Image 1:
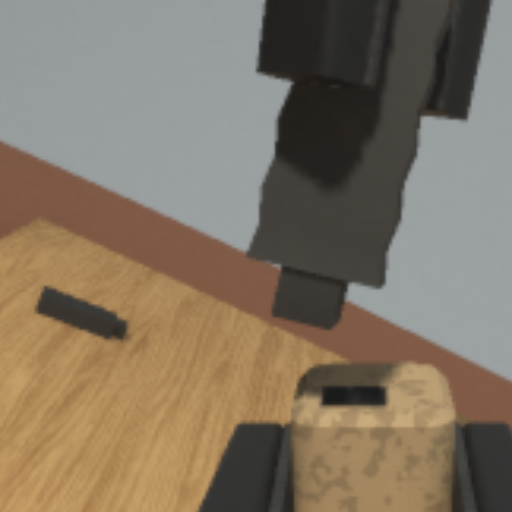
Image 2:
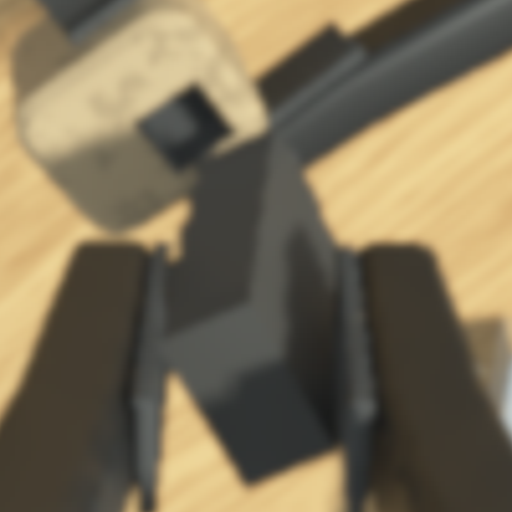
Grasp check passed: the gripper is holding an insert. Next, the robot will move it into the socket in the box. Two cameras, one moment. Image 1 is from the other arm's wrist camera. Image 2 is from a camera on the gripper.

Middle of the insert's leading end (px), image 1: (305, 320)
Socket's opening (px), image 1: (354, 396)
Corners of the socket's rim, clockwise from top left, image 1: (324, 386), (385, 386), (386, 406), (321, 406)
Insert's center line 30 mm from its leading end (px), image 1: (356, 109)
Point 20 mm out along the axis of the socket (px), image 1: (353, 264)
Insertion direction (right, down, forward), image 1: [0.00, 0.93, 0.37]
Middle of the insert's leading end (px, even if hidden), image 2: (274, 187)
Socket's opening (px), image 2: (186, 127)
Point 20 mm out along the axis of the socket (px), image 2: (209, 207)
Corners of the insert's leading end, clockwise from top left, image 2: (228, 173), (289, 145), (320, 202), (260, 229)
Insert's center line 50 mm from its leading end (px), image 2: (247, 398)
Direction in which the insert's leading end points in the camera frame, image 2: [0.06, -0.41, 0.91]
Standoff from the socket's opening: 13 mm
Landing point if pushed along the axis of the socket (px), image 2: (255, 136)
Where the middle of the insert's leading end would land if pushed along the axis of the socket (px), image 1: (307, 410)
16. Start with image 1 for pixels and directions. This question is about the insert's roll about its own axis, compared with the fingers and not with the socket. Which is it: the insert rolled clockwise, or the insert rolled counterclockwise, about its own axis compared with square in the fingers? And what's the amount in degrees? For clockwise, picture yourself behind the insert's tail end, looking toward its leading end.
Counterclockwise, 28 degrees
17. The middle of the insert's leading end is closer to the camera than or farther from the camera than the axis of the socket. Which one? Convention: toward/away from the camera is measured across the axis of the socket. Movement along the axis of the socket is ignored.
Closer
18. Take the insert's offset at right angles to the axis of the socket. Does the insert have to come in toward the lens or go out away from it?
out
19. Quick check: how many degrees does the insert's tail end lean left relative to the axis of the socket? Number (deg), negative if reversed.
-14
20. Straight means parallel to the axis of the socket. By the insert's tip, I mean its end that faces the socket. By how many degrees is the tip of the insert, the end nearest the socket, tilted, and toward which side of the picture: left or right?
14° to the left
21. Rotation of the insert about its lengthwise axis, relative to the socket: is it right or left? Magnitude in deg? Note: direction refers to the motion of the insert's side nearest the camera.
Left, 6 degrees
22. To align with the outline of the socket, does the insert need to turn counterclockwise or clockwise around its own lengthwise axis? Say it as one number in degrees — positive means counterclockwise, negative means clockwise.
6
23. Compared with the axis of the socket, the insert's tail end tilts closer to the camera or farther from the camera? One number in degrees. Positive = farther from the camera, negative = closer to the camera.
6
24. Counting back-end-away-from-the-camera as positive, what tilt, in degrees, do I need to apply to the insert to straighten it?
-6 degrees
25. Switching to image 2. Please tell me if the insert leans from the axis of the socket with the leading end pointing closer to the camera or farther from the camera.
Farther
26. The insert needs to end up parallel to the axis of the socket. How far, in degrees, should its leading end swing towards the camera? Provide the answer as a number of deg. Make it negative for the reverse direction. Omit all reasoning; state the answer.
11
